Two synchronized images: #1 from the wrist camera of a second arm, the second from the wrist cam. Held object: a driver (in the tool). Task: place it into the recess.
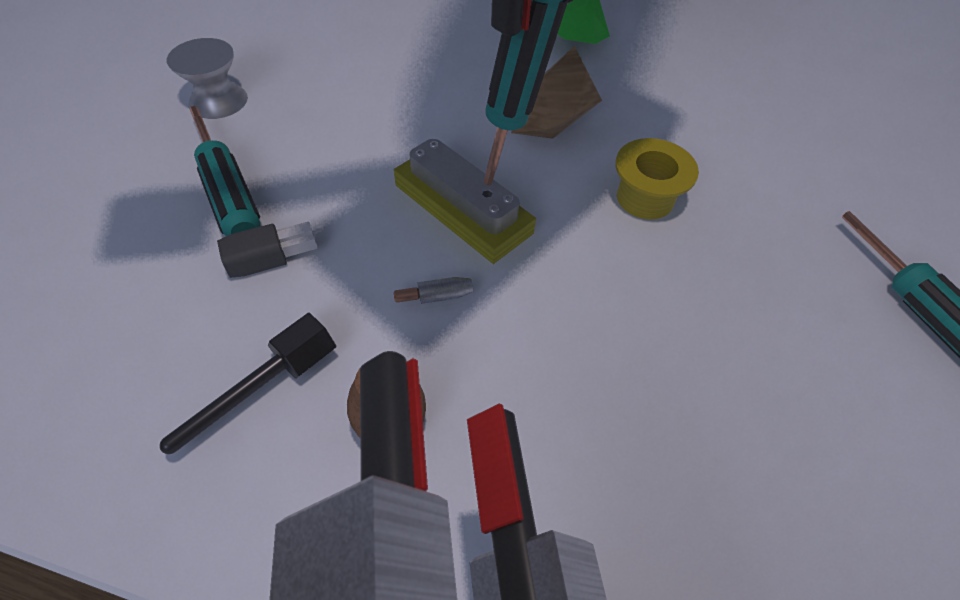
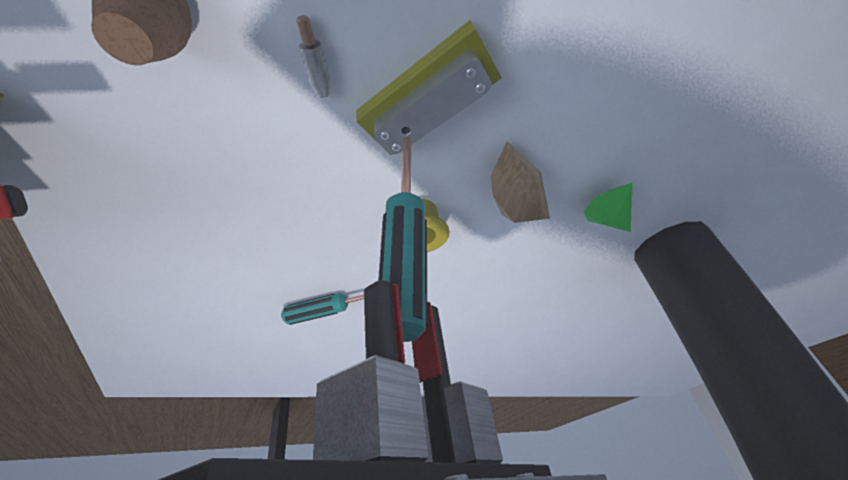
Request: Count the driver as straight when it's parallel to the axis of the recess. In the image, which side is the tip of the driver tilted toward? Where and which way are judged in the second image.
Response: Right
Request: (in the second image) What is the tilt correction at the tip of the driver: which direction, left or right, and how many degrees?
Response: Left, 8°
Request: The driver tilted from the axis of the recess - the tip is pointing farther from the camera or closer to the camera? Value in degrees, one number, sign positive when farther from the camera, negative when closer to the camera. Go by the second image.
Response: -6
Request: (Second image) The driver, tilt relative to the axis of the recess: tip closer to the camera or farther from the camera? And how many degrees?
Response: 6° closer
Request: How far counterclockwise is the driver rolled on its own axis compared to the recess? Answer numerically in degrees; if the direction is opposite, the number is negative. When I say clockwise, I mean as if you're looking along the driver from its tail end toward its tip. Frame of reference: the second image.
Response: 3
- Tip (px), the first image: (487, 182)
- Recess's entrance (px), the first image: (487, 193)
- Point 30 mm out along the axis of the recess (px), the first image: (490, 140)
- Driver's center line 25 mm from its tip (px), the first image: (498, 142)
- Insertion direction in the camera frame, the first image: [-0.03, 0.57, 0.82]
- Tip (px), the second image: (407, 139)
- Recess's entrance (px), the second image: (405, 131)
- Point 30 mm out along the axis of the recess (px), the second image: (412, 170)
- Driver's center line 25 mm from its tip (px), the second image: (406, 177)
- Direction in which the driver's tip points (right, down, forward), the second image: [0.00, -0.86, 0.52]
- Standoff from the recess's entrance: 6.7 mm
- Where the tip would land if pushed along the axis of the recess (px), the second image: (406, 131)
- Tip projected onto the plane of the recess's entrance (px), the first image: (487, 193)
